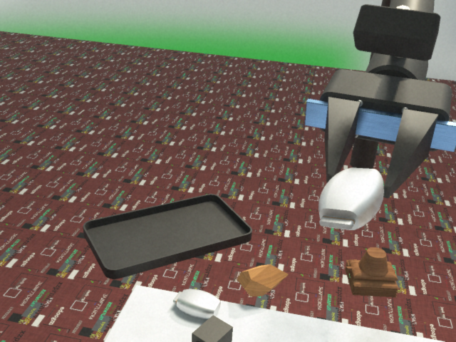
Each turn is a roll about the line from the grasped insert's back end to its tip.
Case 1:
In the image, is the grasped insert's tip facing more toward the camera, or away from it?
toward

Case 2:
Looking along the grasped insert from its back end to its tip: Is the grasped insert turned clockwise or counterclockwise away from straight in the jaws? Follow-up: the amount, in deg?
14° clockwise
